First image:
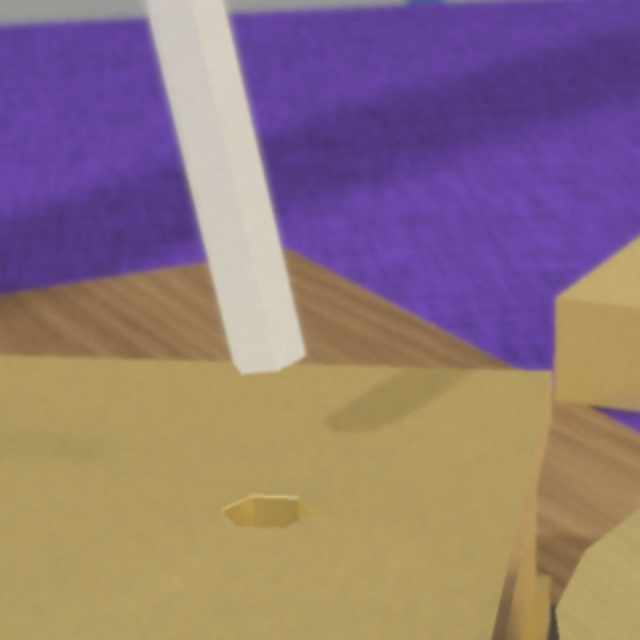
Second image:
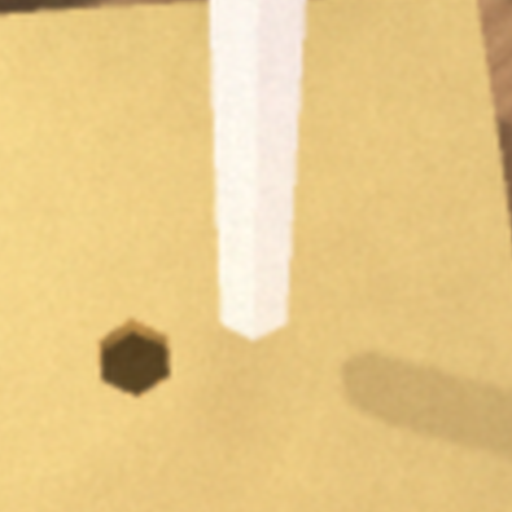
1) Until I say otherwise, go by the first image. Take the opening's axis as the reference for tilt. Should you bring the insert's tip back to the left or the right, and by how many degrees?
The left, 11°
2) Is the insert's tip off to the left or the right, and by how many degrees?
The right, 11°
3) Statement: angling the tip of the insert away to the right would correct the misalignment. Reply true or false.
false
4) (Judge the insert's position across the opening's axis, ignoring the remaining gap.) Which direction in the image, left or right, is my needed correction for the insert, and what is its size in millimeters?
Left, 1 mm
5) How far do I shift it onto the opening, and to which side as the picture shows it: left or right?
1 mm to the left
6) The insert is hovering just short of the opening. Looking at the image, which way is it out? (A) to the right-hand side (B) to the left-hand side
A
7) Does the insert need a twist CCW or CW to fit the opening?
It needs a 6° twist CCW.
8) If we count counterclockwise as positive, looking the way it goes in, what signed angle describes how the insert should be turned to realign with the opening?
6°
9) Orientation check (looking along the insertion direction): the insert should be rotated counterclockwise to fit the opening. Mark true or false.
True
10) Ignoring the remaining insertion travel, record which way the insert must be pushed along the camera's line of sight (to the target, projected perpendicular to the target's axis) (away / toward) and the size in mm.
Toward, 17 mm
